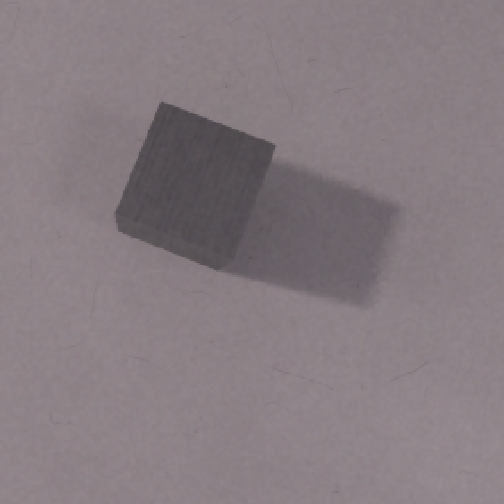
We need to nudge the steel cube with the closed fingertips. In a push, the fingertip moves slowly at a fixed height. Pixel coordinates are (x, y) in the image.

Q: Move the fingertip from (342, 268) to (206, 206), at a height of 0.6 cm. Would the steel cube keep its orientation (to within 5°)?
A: Yes.
